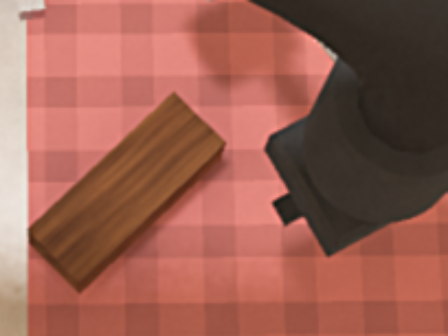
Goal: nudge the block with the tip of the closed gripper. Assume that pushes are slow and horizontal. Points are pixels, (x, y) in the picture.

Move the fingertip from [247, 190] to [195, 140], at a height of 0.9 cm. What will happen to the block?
It slides, and turns counterclockwise by about 15° (seen from above).
